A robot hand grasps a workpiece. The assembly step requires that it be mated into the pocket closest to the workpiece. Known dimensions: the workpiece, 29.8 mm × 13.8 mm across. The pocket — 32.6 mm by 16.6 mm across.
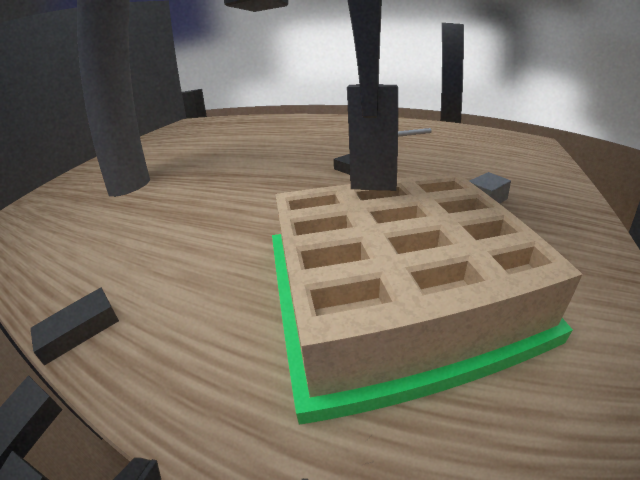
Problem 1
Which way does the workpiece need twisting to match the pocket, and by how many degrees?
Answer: Counterclockwise, 21°

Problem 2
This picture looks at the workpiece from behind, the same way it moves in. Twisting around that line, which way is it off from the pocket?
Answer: Clockwise.

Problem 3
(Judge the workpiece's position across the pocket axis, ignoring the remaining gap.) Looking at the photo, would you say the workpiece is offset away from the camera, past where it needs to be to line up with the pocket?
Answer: No

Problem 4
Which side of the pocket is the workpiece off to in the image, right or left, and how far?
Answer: Left, 6 mm

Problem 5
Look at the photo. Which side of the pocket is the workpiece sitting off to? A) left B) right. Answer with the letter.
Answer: A

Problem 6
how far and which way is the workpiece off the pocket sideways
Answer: 6 mm left
